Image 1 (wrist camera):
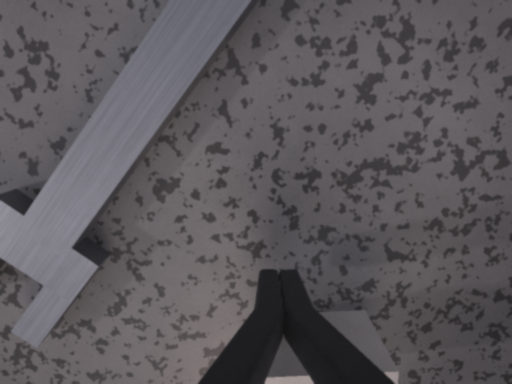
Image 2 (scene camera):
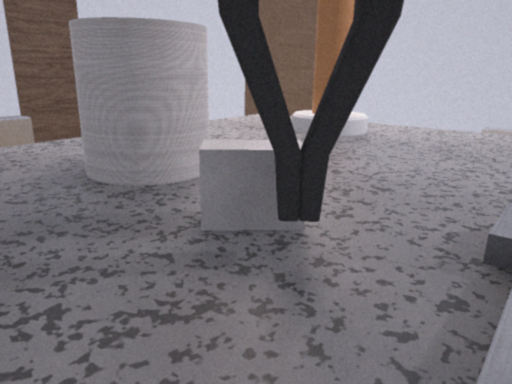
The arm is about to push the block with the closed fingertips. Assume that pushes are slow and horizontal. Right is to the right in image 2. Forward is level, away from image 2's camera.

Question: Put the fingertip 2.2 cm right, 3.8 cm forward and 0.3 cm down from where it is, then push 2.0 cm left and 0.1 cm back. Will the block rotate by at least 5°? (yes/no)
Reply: no
